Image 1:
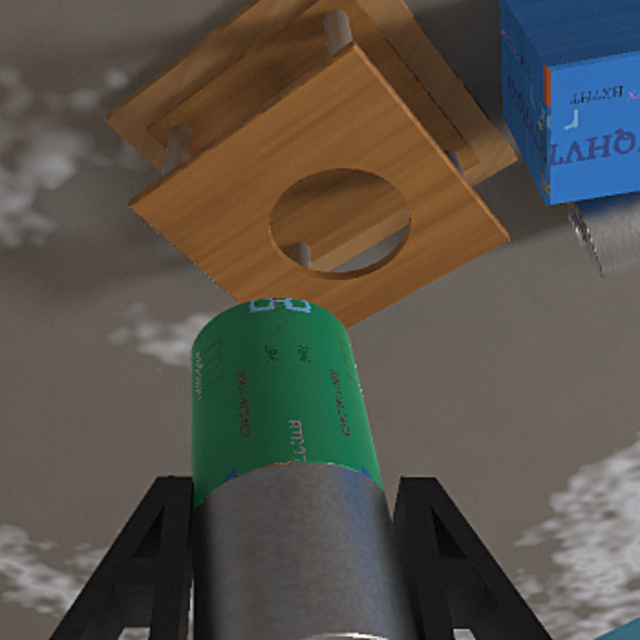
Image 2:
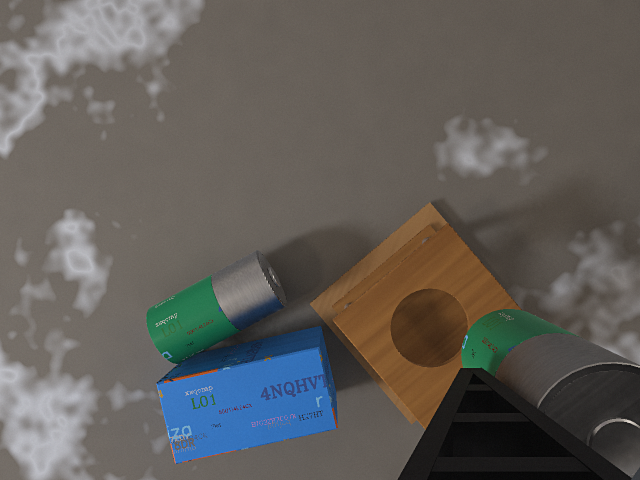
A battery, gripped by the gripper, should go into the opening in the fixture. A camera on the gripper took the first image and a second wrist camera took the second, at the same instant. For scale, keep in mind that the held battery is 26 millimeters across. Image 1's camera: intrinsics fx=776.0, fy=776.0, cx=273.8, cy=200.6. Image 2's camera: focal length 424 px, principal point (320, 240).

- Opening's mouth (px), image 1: (339, 227)
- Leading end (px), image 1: (270, 354)
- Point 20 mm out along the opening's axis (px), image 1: (347, 297)
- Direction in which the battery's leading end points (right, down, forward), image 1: [-0.09, -0.60, 0.80]
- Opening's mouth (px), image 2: (430, 328)
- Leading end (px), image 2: (509, 355)
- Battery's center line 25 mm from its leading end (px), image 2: (548, 388)
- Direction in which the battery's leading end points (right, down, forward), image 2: [0.11, -0.01, 0.99]
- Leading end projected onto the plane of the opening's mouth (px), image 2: (468, 328)
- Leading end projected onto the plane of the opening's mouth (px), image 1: (270, 225)
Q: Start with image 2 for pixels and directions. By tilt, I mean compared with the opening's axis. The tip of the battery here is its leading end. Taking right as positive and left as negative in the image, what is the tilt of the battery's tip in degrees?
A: 5.1°
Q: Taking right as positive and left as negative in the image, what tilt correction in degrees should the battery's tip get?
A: -5.1°
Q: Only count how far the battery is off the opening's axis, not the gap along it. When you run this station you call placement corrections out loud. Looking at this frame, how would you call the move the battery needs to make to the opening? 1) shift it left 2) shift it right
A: 1
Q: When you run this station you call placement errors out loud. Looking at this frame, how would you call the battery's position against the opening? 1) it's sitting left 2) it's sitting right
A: 2
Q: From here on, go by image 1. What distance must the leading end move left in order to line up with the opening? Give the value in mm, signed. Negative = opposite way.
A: -13.6
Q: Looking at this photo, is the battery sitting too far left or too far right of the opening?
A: It's sitting too far left.
